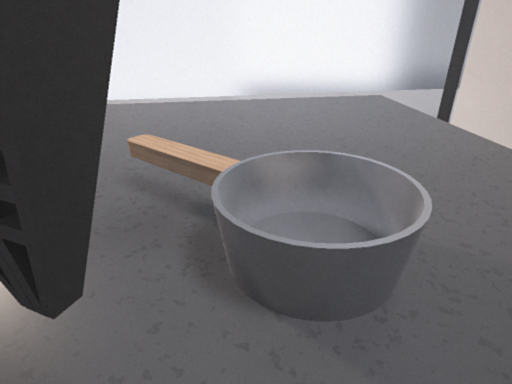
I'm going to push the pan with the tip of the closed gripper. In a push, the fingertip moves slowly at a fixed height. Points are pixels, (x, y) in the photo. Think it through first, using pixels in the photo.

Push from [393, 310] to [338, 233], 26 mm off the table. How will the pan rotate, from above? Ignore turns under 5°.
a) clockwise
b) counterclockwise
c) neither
Center of mass: [298, 225]
Looking along the push, its line passes 16 mm right of the center of mass.
Pushing on the right turns it counterclockwise.
Answer: b
